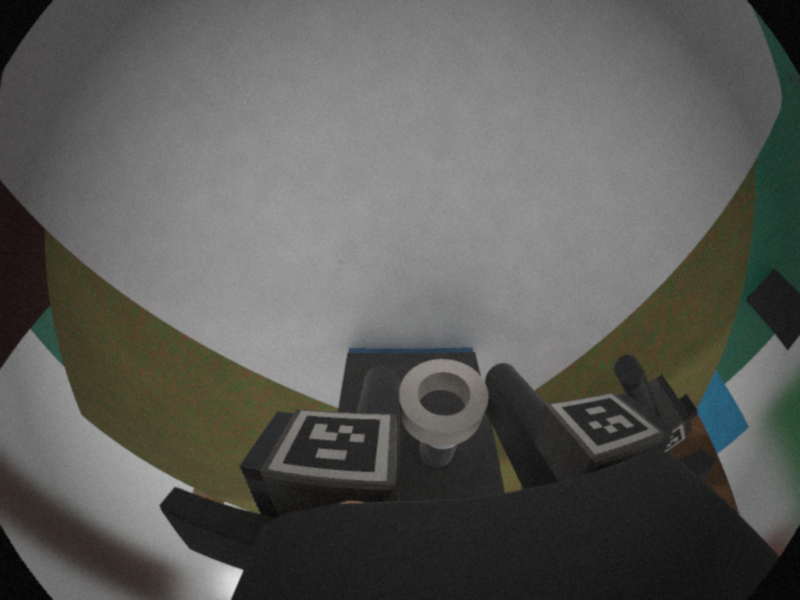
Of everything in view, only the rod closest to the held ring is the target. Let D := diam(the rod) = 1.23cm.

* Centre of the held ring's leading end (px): x=441, y=409
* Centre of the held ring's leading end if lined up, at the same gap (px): x=443, y=425
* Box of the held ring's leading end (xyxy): [400, 377, 482, 446]
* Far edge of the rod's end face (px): x=445, y=416
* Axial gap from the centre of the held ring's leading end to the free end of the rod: 3.4 mm
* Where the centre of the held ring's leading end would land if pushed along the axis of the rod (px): x=440, y=414
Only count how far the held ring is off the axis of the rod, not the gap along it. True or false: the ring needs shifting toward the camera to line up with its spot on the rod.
True
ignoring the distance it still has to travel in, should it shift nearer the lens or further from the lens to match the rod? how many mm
nearer the lens, 5.2 mm
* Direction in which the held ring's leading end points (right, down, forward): [0.04, 0.79, 0.61]
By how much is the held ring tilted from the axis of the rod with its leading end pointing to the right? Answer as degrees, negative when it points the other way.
+2
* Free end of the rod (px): x=442, y=430
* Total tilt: 2°
